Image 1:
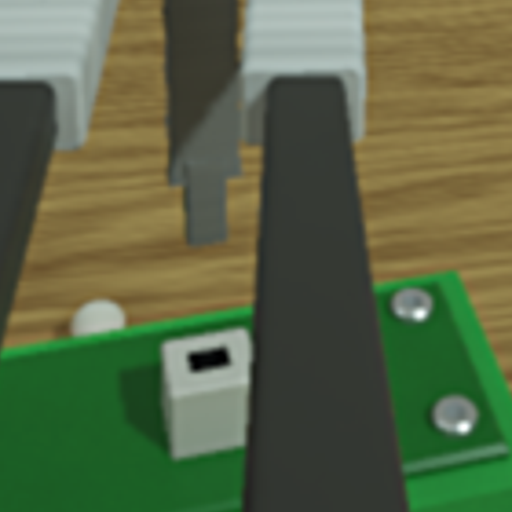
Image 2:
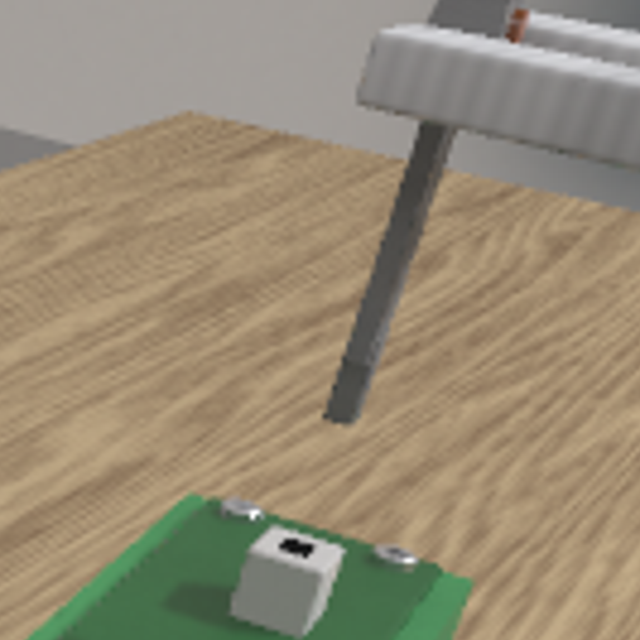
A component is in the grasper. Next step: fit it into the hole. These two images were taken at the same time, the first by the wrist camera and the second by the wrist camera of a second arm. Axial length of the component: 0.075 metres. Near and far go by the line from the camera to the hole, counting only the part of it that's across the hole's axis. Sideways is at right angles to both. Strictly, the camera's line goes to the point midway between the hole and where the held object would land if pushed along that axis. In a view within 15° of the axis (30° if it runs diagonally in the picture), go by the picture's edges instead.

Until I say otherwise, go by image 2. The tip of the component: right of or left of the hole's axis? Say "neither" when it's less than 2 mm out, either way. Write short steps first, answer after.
Tip at (340, 418), hole at (297, 547)
Gap along the axis ≈ 17.7 mm
Pushed straight in, it lands at (297, 547)
Its miss has a component of 0.1 px left
Scale that way ≈ 8.76 px/mm
Offset = 0.1 / 8.76 = 0.0 mm
Answer: neither

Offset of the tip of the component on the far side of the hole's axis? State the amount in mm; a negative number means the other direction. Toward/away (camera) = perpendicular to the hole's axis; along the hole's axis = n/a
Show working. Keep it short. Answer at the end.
Image 2: tip at (340, 418), hole at (297, 547)
Image 1: tip at (206, 236), hole at (209, 359)
Let g be the gap along the axis, d the offset away from image 2's camera, and s the offset to the right in image 2
s ≈ 0.0 mm
In image 2 it looks 16.6 mm out along the axis: 0.93 g + 0.36 d = 16.6
In image 1 it looks 0.0 mm across the axis (right is positive): 0.96 d + 0.27 s = 0.0
Solving: g = 17.8 mm, d = 0.0 mm
Answer: 0.0

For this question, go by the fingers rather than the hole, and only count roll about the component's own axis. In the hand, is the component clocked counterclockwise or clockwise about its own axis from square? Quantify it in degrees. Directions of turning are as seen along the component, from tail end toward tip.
Counterclockwise, 12°

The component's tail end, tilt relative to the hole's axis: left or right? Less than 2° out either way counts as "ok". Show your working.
Tip at (340, 418)
50 mm back along its center line: (480, 5)
If it were straight, that would be at (480, 5)
The difference has a component of 0.0 px left
At about 10.07 px/mm, that's 0.0 / 10.07 = 0.0 mm
Its tail end leans asin(0.0 / 50) = 0° that way
Answer: ok
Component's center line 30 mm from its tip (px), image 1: (201, 11)
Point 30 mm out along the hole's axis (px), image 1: (204, 147)
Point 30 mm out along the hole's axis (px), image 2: (372, 324)
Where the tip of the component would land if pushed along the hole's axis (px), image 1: (208, 359)

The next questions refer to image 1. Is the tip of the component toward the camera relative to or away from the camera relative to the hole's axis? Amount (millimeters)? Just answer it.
0.0 mm
